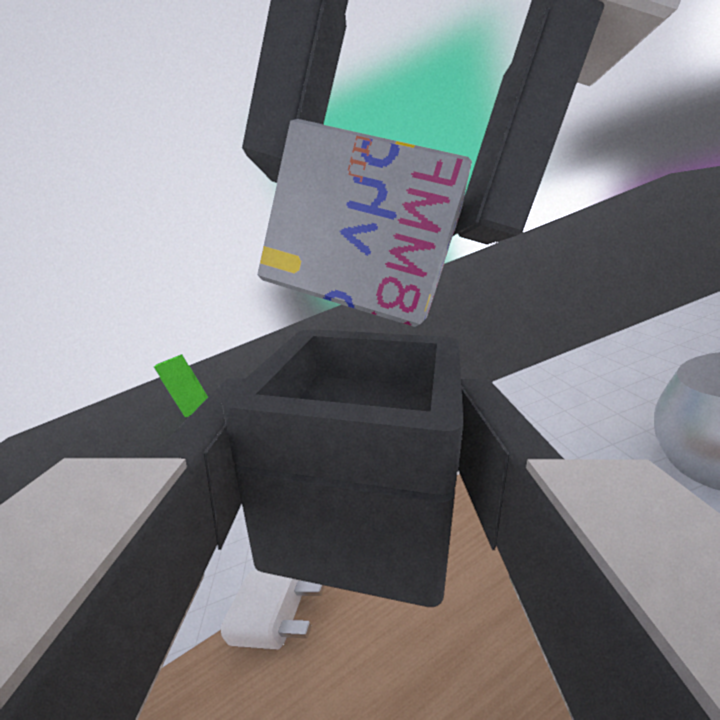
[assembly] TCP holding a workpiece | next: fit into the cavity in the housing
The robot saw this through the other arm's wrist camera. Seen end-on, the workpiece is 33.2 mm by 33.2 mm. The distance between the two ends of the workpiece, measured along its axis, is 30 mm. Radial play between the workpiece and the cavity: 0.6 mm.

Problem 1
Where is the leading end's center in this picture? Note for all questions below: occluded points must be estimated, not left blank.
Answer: (354, 302)

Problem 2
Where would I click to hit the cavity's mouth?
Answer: (358, 365)

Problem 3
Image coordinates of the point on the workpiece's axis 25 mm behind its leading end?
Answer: (385, 192)

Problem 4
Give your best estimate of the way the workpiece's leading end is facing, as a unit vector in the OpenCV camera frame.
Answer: [-0.27, 0.94, 0.21]

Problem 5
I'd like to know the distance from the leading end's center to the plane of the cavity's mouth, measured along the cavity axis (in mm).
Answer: 13.1 mm

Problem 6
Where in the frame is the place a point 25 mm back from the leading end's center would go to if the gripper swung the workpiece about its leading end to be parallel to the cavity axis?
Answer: (351, 184)

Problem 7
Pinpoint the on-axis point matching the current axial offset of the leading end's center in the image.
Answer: (357, 310)

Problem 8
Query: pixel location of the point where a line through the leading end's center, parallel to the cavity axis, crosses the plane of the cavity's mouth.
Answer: (355, 354)

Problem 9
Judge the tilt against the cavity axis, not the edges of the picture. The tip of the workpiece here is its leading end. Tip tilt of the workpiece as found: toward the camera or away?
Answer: As found, the tip is tilted 11° toward the camera.

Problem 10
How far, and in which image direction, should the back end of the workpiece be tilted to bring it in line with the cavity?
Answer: 17° to the left

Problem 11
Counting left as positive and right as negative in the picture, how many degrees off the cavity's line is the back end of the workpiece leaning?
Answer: -17°

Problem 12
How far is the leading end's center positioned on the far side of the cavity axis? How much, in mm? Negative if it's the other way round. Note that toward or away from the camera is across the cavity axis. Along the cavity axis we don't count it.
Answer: 6.5

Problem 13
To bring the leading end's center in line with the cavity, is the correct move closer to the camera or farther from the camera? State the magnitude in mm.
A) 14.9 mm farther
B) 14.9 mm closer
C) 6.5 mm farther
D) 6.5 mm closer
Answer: D

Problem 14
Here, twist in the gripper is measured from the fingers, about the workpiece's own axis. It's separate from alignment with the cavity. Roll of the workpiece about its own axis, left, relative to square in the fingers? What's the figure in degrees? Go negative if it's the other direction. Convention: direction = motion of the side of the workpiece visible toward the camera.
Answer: 11

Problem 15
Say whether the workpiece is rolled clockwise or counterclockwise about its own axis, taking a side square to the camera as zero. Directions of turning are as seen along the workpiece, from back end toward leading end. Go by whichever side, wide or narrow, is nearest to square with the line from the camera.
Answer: clockwise
